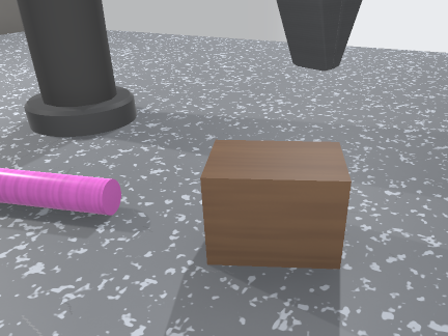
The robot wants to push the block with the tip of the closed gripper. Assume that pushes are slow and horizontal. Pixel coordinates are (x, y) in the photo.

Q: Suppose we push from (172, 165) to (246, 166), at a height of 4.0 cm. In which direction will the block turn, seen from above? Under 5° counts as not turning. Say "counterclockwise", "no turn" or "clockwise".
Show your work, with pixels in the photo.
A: In the photo, it goes mostly right.
The center of mass is at (275, 201). Projected to the push's height, it's at (275, 167).
The push's line passes through the center of mass.
Pushing right, through the center of mass, slides it with almost no turn.
Answer: no turn
